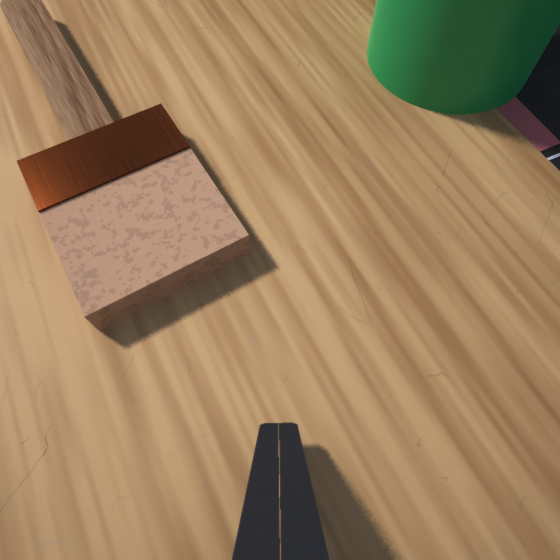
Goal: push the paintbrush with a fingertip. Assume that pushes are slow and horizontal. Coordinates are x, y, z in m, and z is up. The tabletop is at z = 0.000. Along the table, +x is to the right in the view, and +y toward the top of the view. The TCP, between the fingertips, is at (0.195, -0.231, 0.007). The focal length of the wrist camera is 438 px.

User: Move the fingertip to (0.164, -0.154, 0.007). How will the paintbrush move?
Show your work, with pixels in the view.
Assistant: The push goes from (278, 429) to (195, 205).
In the view, it goes mostly up.
The center of mass is at (102, 151).
The push's line passes right of the center of mass.
Pushing up, right of the center of mass, turns it counterclockwise.
Answer: It slides, and turns counterclockwise by about 5° (seen from above).
